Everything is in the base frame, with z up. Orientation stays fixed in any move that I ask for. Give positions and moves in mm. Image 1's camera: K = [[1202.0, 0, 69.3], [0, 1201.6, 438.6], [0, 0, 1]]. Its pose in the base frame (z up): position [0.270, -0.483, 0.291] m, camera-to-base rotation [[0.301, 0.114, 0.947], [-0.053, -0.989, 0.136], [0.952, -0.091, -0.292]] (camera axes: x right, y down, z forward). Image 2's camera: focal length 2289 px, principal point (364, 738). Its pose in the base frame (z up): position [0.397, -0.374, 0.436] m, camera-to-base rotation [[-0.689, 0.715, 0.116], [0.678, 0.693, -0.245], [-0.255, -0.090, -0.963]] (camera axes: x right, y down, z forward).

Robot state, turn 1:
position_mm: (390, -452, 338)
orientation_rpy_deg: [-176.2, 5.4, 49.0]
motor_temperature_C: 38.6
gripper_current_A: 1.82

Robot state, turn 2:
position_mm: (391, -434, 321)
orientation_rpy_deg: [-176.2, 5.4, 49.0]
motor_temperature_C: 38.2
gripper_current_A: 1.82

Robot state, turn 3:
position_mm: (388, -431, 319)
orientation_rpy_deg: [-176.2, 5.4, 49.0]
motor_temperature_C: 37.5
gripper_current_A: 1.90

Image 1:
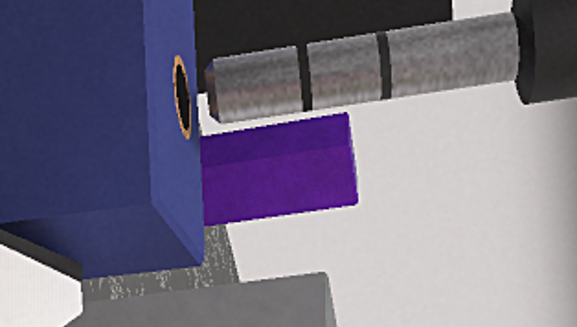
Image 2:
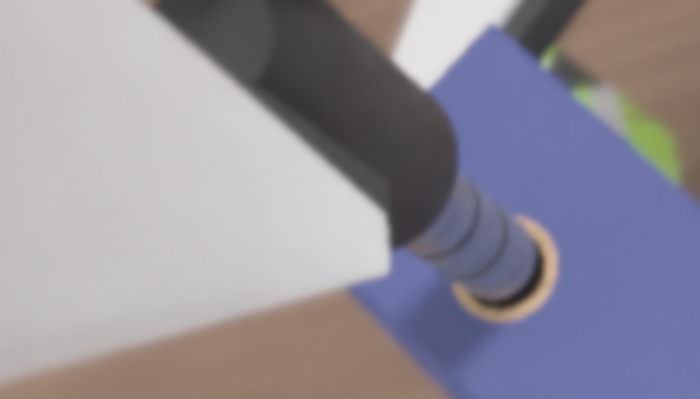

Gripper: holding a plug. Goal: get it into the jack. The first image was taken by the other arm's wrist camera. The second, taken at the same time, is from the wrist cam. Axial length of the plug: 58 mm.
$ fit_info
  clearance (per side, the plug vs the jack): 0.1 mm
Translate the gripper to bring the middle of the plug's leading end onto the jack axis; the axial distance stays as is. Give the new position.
(388, -431, 319)
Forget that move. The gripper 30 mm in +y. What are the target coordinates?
(388, -401, 319)
